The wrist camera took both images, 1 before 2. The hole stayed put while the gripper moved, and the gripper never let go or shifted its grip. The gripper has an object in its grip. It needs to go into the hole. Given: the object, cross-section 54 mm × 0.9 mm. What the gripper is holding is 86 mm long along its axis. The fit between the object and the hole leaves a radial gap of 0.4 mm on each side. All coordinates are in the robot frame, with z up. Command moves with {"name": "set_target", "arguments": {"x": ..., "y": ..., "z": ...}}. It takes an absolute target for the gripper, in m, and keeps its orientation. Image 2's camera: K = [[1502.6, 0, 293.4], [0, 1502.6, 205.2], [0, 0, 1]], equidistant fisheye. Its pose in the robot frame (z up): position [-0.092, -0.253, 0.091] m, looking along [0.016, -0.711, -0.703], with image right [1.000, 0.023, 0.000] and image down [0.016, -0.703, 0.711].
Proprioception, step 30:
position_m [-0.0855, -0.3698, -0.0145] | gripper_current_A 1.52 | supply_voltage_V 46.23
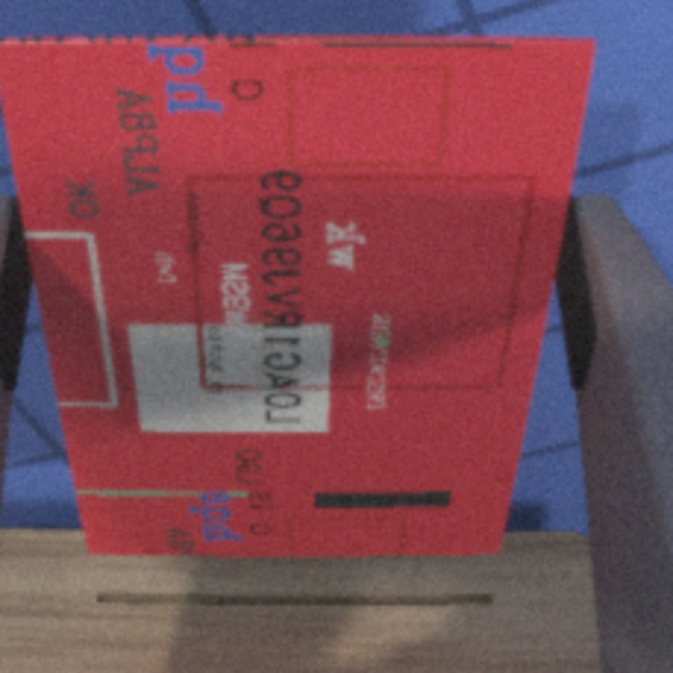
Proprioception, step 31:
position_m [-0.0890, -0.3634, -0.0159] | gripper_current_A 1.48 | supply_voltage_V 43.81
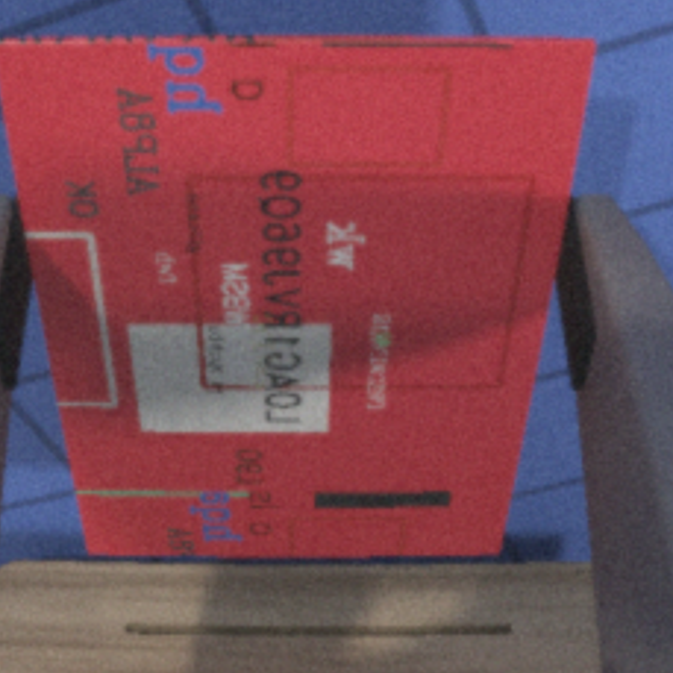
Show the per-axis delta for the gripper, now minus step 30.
[-0.0035, 0.0064, -0.0014]
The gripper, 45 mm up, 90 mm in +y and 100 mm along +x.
{"name": "set_target", "arguments": {"x": 0.0110, "y": -0.2734, "z": 0.0291}}
